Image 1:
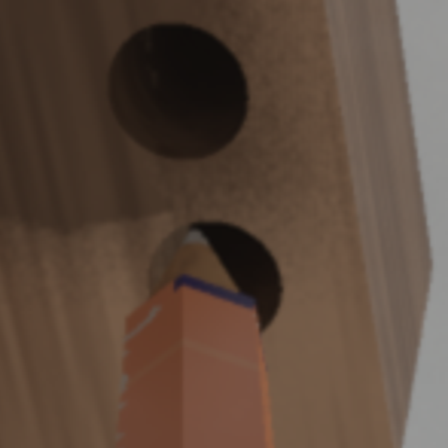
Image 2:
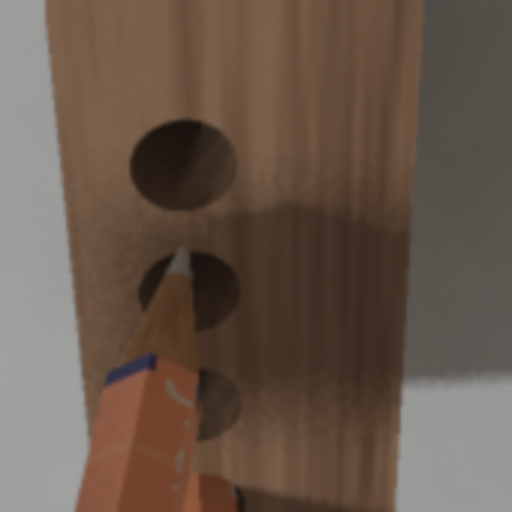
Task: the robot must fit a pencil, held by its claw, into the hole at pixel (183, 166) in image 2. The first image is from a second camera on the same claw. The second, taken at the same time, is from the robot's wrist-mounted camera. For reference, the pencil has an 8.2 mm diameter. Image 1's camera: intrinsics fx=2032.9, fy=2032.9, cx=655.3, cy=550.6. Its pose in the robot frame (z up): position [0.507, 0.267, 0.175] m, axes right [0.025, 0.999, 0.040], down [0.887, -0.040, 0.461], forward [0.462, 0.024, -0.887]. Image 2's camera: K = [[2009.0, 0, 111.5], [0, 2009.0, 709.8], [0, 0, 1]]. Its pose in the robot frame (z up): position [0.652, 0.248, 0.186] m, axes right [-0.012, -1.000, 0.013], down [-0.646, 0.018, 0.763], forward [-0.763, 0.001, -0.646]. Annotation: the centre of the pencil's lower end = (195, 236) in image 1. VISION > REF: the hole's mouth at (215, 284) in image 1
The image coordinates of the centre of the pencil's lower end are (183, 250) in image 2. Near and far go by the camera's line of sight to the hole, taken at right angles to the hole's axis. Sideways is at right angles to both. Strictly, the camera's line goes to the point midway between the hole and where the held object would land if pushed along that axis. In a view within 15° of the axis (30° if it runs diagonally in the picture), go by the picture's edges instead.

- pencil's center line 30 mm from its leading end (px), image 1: (197, 423)
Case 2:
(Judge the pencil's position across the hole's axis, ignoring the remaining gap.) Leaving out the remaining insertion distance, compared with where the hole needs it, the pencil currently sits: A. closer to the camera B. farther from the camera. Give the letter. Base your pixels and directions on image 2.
B
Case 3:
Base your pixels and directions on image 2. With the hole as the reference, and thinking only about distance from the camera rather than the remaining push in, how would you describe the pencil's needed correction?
Closer to the camera
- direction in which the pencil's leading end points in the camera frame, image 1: [-0.20, -0.45, 0.87]
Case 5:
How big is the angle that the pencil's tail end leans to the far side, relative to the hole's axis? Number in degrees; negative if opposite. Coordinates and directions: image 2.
-1
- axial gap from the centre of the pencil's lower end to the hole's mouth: 4.7 mm
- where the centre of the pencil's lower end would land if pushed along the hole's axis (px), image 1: (206, 213)
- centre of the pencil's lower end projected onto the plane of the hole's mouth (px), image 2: (181, 216)
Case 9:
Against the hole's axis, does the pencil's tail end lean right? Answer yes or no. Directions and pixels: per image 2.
no
